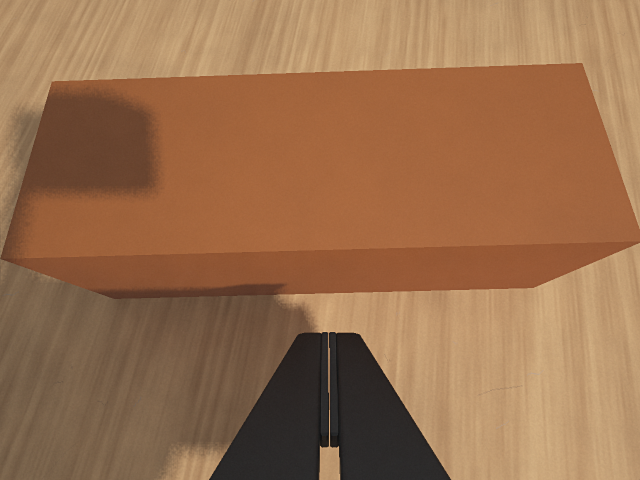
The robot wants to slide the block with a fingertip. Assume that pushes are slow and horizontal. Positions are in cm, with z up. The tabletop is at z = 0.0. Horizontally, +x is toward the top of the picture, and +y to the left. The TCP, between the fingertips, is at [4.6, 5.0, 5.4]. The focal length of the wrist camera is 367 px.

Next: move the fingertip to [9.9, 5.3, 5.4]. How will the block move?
It slides along with almost no turn.

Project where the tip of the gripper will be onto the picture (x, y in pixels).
[320, 164]

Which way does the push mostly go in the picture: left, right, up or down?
up

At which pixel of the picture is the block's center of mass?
[318, 195]

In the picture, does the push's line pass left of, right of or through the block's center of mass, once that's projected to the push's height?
Through it
